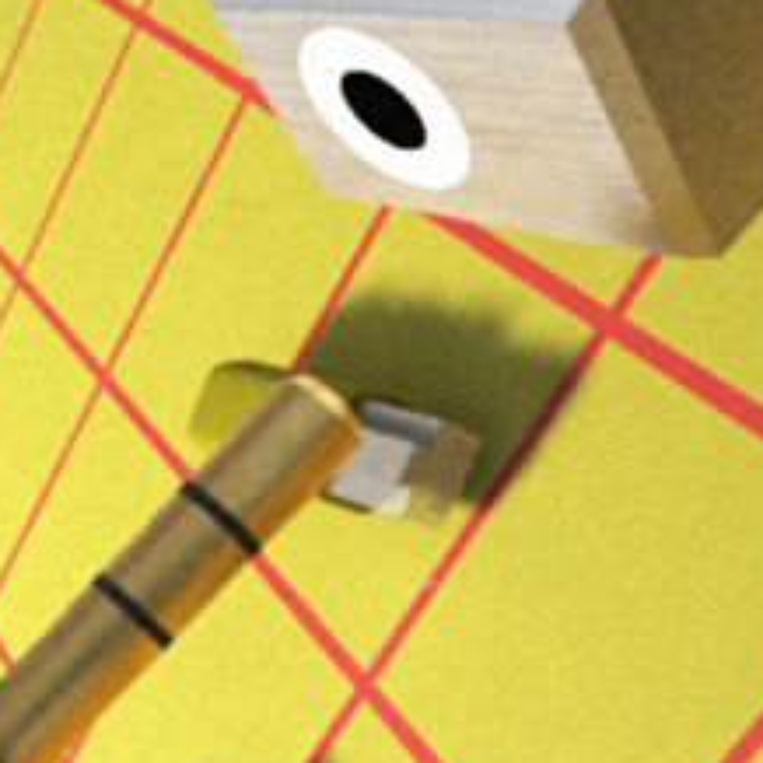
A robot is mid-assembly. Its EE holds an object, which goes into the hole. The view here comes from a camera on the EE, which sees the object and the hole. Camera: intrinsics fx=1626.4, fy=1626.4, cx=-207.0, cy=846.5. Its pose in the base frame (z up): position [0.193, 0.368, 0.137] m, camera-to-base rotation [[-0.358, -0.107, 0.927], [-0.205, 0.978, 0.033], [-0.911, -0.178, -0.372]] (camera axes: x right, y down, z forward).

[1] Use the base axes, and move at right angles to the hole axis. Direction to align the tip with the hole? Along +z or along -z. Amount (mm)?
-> +z, 6.2 mm

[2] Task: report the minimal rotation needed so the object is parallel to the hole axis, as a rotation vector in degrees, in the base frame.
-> [1, -3, 6]
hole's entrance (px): [383, 110]

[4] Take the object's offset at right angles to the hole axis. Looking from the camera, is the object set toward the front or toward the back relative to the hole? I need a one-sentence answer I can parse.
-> It is set toward the front.

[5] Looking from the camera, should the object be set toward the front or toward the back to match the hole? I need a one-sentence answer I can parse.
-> It should be set toward the back.
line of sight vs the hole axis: 65°
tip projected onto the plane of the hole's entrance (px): [515, 194]
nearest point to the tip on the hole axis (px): [206, 313]
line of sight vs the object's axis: 79°
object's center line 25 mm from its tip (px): [42, 705]
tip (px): [331, 402]

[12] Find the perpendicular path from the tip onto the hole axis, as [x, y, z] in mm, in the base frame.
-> [5.8, -4.7, 6.2]

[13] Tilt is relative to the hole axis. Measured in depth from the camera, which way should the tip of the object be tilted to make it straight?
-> Away from the camera

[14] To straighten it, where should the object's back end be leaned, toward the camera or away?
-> It should be leaned toward the camera.
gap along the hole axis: 16.0 mm
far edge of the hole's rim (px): [368, 131]
